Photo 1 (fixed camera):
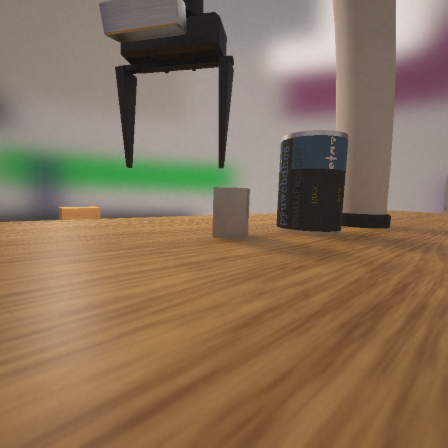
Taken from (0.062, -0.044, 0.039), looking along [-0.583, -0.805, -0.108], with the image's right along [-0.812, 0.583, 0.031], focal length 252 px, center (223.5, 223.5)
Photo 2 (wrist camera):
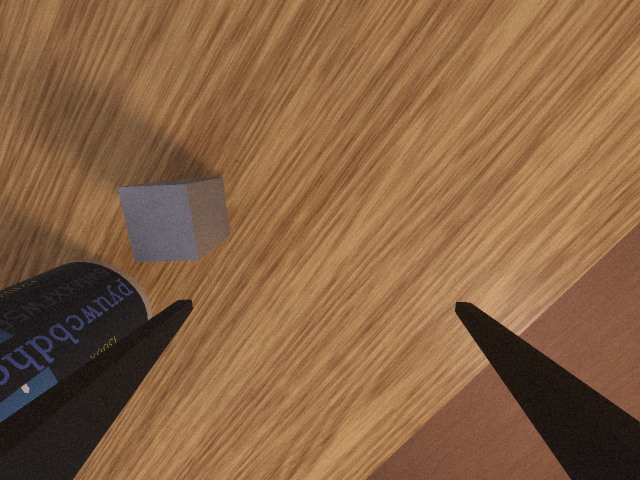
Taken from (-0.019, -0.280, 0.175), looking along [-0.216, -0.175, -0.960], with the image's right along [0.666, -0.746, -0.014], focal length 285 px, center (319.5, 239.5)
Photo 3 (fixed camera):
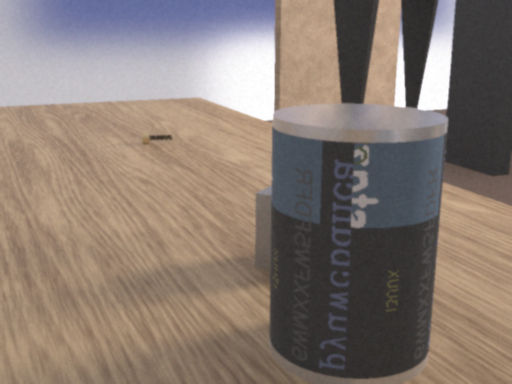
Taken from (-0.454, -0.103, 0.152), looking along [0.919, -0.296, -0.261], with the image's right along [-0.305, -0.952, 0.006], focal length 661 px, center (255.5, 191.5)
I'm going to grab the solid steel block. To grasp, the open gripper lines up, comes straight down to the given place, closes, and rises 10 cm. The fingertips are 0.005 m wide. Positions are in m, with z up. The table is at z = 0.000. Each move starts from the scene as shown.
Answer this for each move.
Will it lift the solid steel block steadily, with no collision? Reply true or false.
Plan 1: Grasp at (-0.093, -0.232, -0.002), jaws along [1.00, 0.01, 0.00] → false
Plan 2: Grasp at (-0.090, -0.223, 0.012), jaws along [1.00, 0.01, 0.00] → false
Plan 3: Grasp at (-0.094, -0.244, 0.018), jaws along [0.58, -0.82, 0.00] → true
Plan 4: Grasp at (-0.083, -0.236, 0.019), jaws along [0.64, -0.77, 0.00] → true
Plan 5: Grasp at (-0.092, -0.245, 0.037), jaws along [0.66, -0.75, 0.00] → true
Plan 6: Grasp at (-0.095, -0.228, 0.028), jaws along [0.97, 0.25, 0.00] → false
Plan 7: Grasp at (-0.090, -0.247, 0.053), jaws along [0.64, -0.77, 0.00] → false
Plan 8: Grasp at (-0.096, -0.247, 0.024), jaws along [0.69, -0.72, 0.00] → true
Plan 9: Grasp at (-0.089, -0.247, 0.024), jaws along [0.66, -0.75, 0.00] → true
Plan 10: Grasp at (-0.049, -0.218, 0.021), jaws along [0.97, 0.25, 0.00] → false
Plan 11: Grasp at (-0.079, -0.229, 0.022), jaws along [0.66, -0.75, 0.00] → true
